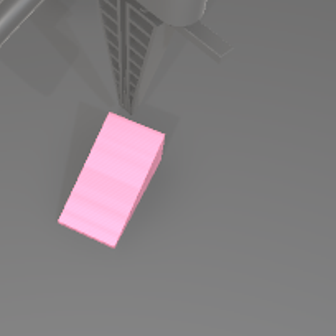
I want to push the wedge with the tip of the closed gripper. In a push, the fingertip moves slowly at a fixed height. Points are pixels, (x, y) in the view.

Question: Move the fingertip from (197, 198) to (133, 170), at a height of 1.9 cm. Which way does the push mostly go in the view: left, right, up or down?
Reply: left

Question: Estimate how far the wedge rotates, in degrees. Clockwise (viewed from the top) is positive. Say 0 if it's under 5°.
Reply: 0
